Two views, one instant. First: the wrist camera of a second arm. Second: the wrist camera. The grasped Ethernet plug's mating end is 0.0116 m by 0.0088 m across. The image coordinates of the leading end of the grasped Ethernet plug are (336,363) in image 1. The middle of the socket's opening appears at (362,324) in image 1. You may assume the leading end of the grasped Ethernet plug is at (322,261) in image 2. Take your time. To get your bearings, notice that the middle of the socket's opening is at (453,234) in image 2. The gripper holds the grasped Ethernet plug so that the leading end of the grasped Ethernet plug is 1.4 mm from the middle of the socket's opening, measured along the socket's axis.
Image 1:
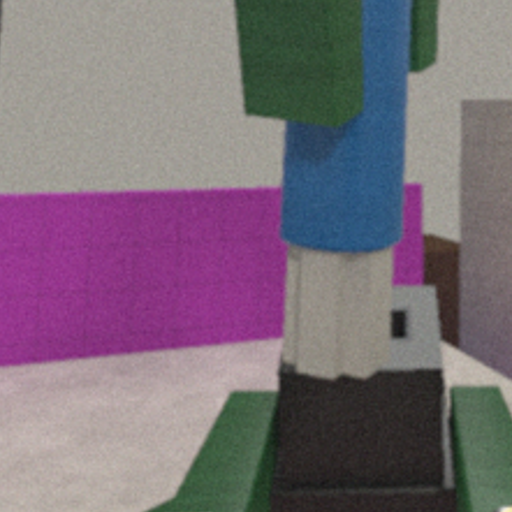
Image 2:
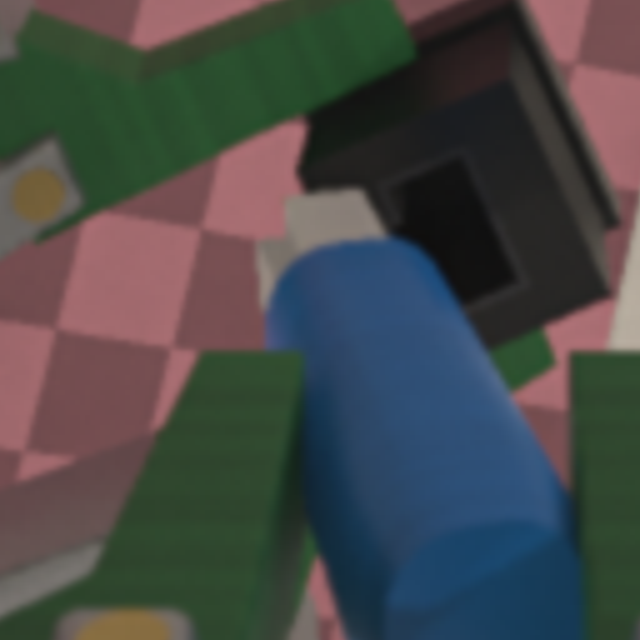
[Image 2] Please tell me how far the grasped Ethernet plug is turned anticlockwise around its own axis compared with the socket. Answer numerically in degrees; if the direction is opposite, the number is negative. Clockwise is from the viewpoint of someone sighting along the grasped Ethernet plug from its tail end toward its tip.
-24
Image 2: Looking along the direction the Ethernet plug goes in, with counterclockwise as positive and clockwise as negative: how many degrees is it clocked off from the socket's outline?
-24°
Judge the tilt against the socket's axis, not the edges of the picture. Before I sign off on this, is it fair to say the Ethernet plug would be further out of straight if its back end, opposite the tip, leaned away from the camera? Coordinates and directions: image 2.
No
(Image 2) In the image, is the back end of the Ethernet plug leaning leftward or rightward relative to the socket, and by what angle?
Rightward, 14°
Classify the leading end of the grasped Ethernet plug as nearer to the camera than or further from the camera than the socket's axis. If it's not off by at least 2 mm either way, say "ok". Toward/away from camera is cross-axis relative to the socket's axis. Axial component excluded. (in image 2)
Further
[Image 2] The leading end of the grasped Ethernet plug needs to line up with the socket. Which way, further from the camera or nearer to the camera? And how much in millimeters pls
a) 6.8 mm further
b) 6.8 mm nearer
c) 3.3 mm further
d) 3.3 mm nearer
d
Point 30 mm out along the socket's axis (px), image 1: (357,116)
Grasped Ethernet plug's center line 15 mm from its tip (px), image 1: (341,240)
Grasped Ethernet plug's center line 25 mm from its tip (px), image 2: (379,390)
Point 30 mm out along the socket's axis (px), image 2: (442,419)
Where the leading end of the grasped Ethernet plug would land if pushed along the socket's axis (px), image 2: (324,253)
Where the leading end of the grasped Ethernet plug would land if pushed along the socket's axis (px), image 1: (336,373)
